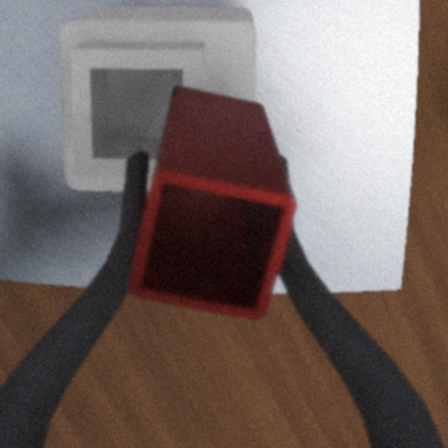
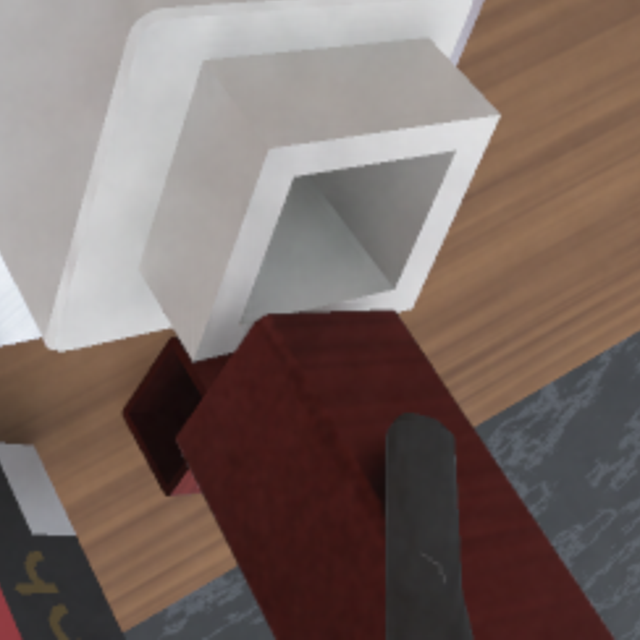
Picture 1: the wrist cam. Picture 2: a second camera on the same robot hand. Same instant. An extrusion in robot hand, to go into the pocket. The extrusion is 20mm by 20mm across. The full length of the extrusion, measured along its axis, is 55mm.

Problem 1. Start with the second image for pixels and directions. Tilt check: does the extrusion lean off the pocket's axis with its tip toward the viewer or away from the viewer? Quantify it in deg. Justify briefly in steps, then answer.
If it were straight, the extrusion would be seen about 61° from end-on
It's seen about 62° from end-on
Its rear end leans 62 - 61 = 1° away from the viewer, so its tip points toward the viewer
=> Toward, 1°
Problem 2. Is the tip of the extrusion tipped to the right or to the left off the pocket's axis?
Right
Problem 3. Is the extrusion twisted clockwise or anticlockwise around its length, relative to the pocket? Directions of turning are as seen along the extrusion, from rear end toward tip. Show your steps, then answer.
Across its tip, its midline runs from (245, 437) to (333, 311)
Matched to the pocket, that would run from (261, 434) to (317, 313)
So it's rolled about 13° clockwise
=> Clockwise
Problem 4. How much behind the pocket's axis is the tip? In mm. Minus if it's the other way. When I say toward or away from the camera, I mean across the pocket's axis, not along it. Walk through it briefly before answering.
The second image: tip at (288, 375), pocket at (348, 237)
The first image: tip at (209, 138), pocket at (136, 114)
Let g be the gap along the axis, d the offset away from the second image's camera, and s the offset to the right in the second image
s ≈ -13.5 mm
In the second image it looks 7.8 mm out along the axis: 0.85 g + 0.53 d + 0.03 s = 7.8
In the first image it looks -4.2 mm out along the axis: 0.27 g - 0.92 d - 0.29 s = -4.2
Solving: g = 3.5 mm, d = 9.9 mm
=> 9.9
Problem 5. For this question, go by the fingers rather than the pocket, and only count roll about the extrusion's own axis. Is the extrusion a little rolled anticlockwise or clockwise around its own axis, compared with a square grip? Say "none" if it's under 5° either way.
Clockwise
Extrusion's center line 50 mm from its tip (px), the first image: (210, 234)
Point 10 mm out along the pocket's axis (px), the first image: (129, 125)
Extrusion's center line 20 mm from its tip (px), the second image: (380, 534)
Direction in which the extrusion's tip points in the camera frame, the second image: [-0.47, -0.62, 0.63]
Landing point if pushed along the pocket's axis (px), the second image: (272, 352)
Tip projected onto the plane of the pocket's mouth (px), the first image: (210, 134)
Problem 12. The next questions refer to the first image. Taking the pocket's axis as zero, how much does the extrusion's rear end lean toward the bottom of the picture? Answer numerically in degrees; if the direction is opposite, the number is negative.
1
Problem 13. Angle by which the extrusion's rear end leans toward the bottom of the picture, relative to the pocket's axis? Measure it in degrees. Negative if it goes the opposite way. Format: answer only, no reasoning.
1
